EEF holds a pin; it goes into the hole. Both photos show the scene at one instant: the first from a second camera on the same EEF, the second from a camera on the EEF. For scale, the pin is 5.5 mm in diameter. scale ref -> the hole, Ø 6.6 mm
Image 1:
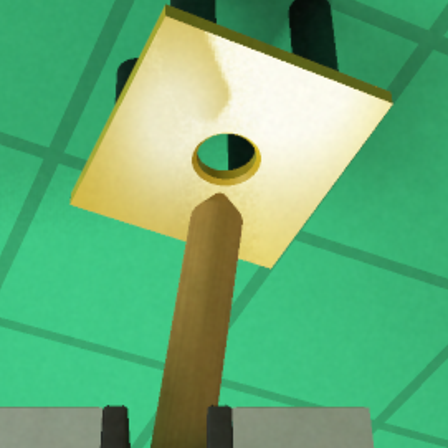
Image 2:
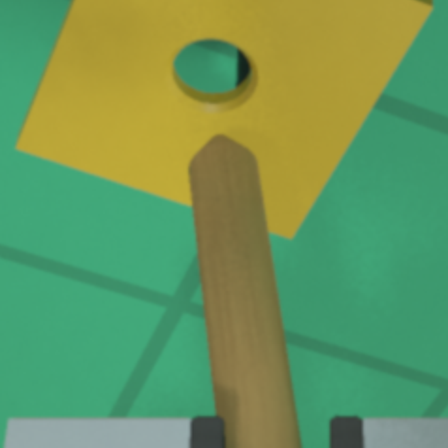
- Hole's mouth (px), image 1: [226, 160]
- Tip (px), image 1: [220, 198]
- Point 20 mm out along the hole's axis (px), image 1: [230, 295]
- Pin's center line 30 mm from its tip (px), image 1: [184, 426]
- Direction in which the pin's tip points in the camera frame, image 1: [0.12, -0.80, 0.59]
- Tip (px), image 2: [219, 141]
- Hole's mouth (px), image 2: [211, 76]
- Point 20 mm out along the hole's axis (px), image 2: [201, 246]
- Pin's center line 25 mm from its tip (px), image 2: [251, 375]
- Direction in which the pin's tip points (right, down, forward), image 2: [-0.12, -0.76, 0.64]
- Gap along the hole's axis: 7.1 mm
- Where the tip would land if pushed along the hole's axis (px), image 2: [222, 85]
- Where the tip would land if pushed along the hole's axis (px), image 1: [218, 153]

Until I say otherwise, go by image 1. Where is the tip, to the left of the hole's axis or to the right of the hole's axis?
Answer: Left

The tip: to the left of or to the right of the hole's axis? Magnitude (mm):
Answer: Left, 0.8 mm

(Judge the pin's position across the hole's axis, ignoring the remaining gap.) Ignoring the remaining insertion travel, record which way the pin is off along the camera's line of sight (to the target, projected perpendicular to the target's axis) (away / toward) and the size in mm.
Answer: Toward, 1.0 mm

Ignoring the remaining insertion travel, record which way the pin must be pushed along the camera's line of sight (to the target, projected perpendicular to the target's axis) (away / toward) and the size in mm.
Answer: Away, 1.0 mm

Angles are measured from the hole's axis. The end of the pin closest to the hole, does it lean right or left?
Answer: It leans right.

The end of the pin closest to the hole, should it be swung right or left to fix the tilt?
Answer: It should be swung left.

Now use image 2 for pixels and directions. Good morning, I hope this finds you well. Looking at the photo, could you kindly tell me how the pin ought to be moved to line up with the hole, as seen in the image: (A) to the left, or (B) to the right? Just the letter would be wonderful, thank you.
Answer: A
